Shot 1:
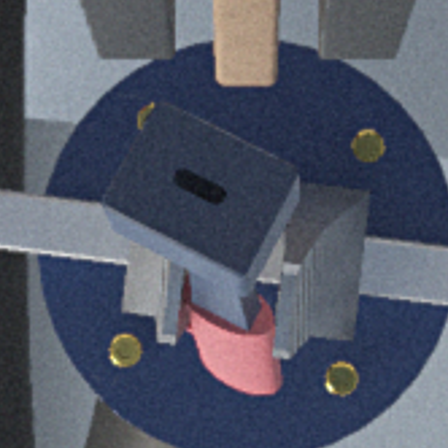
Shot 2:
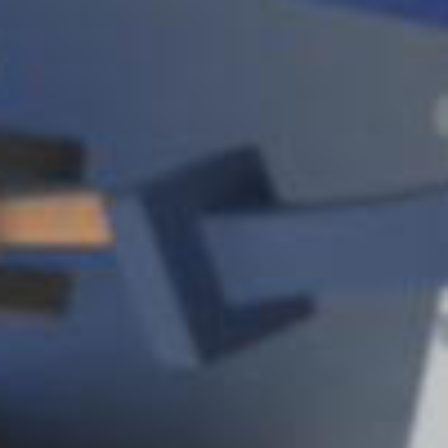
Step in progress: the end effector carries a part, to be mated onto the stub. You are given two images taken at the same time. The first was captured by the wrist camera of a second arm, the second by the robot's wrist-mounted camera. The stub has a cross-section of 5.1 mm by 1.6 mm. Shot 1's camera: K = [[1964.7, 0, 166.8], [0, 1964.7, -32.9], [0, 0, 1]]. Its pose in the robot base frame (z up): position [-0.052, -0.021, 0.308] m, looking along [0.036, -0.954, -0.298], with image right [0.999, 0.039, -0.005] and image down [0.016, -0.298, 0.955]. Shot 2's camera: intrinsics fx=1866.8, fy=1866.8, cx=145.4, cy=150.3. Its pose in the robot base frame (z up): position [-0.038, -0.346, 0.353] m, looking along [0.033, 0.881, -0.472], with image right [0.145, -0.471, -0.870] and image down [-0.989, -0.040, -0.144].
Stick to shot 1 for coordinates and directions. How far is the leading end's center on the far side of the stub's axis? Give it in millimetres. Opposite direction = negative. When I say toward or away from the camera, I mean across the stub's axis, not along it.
-2.5
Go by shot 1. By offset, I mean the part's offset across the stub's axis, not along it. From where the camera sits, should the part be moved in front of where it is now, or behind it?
behind
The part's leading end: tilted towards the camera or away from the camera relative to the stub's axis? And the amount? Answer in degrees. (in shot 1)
0 degrees
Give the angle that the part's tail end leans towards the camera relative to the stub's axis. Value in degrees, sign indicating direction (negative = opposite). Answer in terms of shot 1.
0
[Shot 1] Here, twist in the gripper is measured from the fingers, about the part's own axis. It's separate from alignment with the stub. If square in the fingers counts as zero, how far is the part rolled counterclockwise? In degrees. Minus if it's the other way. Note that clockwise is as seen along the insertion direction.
21
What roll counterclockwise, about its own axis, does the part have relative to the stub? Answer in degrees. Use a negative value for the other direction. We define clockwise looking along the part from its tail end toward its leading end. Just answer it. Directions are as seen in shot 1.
28
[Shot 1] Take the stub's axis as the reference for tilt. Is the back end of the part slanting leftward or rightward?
It slants rightward.
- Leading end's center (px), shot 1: (199, 186)
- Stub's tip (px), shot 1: (246, 77)
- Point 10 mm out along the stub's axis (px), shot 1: (246, 114)
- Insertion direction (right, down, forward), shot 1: [-0.04, -0.38, -0.92]
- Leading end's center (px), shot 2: (184, 257)
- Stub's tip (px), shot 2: (112, 215)
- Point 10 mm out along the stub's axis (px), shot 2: (153, 213)
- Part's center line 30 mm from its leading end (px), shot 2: (362, 242)
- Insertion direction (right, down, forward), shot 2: [-0.40, 0.05, 0.91]
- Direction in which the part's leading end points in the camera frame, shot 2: [-0.41, 0.09, 0.91]
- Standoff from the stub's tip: 23.8 mm
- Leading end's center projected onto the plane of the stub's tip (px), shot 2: (82, 256)
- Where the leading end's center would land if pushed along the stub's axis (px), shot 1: (193, 107)
